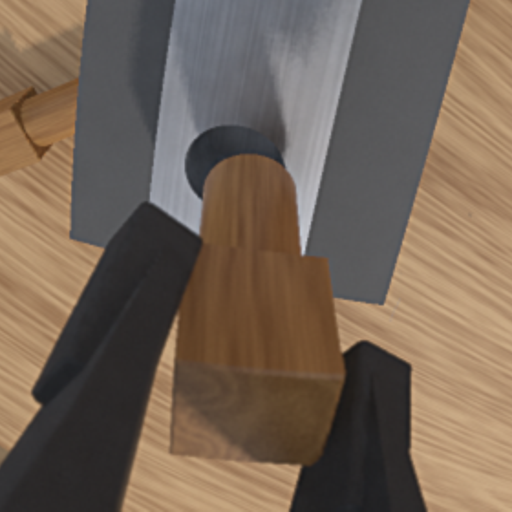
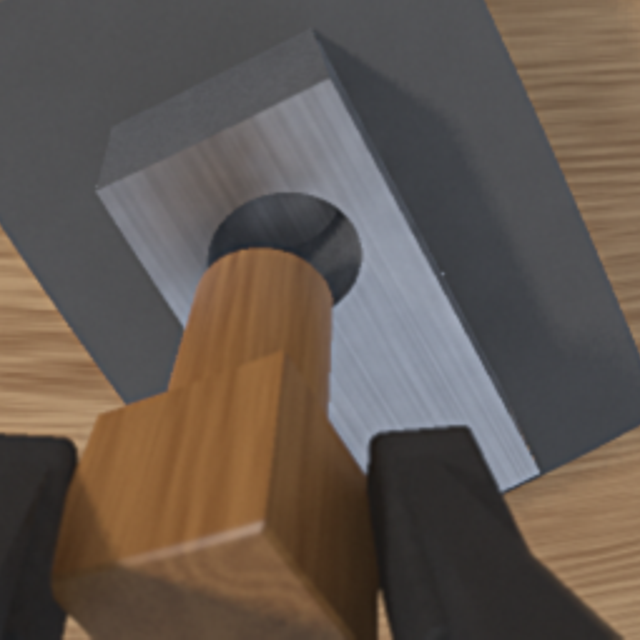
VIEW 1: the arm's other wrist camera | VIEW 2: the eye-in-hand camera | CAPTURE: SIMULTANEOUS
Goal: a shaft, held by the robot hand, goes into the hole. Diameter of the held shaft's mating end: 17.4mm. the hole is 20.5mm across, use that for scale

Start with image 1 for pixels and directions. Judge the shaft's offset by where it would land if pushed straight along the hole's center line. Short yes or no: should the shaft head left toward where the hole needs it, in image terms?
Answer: Yes

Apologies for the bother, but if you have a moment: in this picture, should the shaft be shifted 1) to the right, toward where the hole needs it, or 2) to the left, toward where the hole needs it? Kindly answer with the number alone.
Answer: 2

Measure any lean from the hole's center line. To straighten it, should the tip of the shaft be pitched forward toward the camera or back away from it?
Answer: The tip should be pitched back away from the camera.

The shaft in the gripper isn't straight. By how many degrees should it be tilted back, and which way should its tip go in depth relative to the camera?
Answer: 2.6°, tip away from the camera

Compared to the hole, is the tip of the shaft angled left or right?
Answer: Left.

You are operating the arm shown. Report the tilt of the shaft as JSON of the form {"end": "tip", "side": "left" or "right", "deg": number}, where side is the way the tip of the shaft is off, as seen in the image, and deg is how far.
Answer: {"end": "tip", "side": "left", "deg": 6.9}

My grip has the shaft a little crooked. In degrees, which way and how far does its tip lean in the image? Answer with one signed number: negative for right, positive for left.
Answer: 6.9°
